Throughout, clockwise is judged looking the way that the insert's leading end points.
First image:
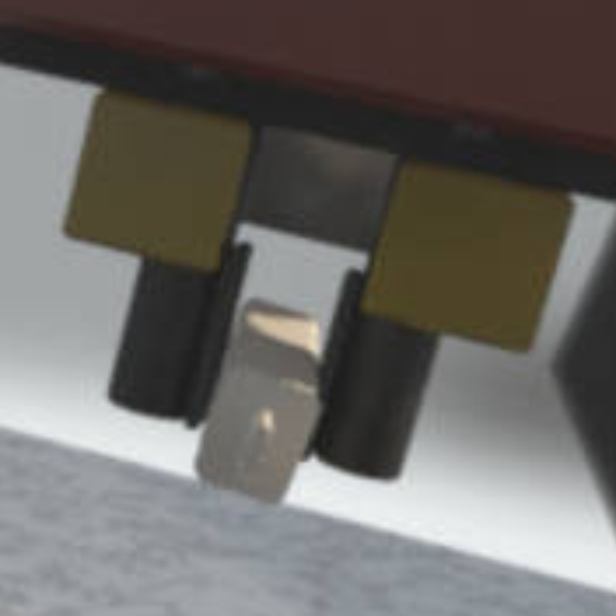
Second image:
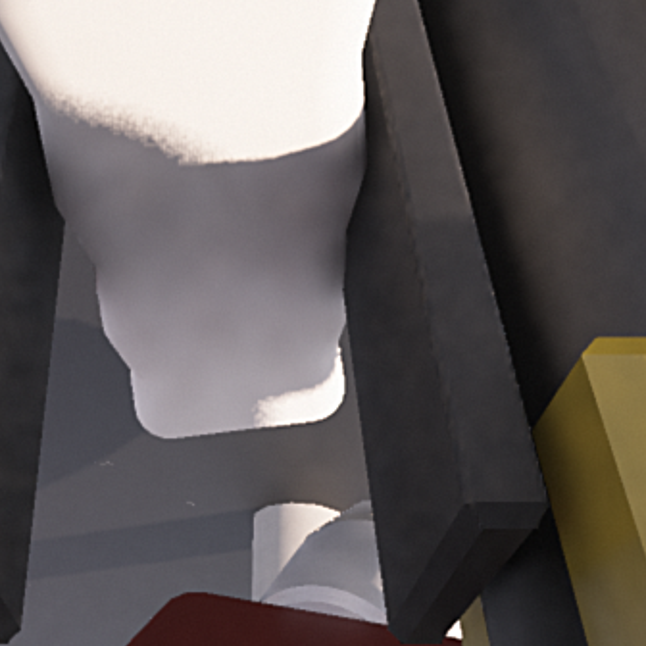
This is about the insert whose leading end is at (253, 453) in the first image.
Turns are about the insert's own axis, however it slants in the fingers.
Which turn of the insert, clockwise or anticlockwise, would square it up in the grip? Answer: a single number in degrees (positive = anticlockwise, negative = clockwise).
-5.4
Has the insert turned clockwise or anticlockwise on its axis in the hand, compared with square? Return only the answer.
Anticlockwise
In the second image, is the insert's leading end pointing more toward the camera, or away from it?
Away
